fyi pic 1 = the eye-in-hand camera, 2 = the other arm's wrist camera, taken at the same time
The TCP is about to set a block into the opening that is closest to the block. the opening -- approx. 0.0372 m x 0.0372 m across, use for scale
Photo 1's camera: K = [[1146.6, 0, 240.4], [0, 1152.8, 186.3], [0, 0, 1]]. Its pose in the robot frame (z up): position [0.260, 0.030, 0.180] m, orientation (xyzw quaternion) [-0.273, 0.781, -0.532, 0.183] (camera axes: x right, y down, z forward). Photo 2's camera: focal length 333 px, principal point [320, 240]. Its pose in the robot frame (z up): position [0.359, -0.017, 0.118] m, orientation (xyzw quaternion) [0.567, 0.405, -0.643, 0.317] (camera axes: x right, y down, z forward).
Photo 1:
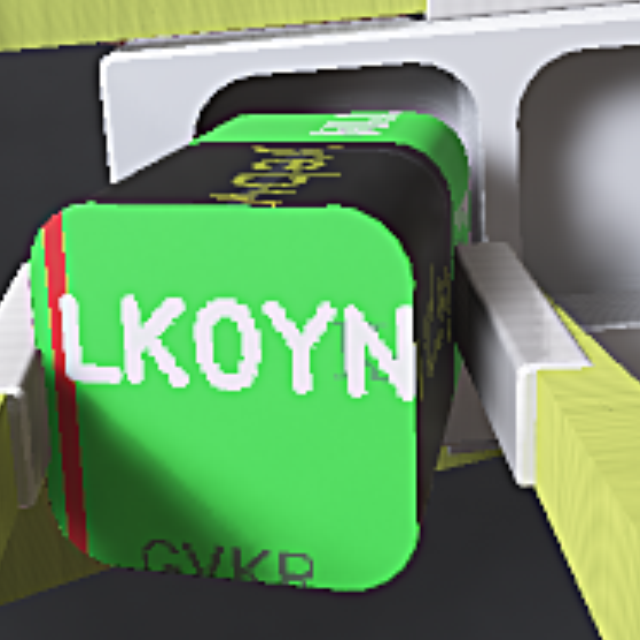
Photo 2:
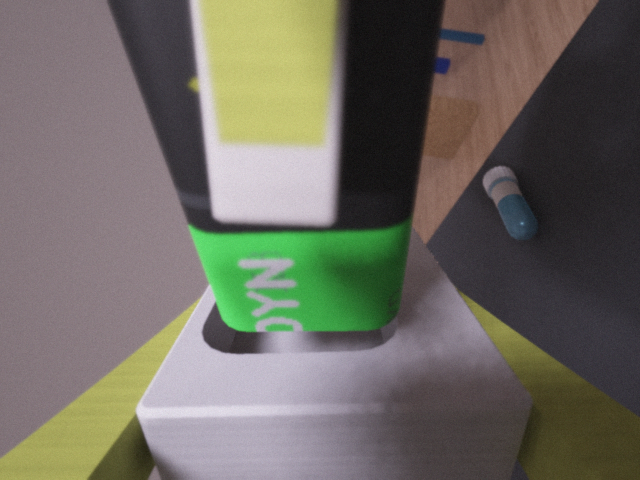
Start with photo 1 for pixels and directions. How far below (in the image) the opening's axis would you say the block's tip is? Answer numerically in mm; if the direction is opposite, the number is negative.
+2.5

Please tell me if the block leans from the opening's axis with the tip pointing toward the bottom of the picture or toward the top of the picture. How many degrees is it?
Up, 1°

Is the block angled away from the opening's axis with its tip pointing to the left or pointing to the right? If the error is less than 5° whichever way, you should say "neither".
Right

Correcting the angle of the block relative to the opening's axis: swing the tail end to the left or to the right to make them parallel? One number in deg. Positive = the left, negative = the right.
-15
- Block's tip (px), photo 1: [336, 244]
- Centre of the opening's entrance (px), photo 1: [341, 211]
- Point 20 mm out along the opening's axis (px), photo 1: [354, 251]
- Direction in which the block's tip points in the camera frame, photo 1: [0.27, -0.20, 0.94]
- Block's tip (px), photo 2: [311, 265]
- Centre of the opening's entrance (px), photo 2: [302, 292]
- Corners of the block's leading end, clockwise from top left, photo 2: [248, 221], [382, 218], [405, 330], [211, 332]
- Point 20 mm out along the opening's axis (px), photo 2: [296, 205]
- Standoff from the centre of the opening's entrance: 7.4 mm
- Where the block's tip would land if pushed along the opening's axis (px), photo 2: [313, 296]
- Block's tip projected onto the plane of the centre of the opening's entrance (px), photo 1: [332, 230]

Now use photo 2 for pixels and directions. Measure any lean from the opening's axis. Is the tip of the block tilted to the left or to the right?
The tip is tilted to the right.

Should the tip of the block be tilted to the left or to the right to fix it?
The tip should be tilted to the left.
